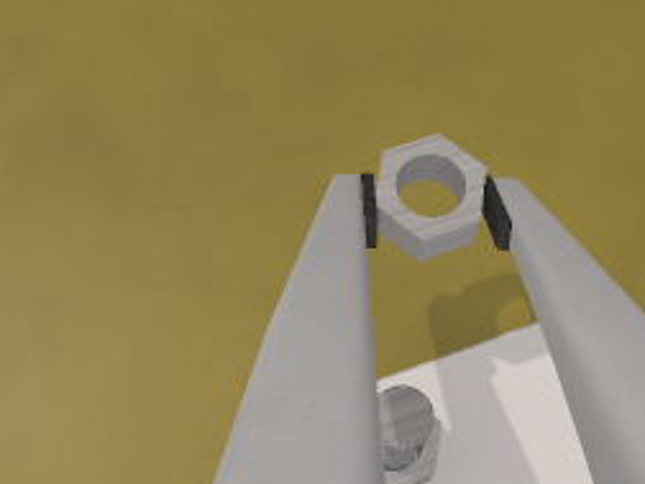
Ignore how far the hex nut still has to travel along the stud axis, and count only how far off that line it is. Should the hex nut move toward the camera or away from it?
toward
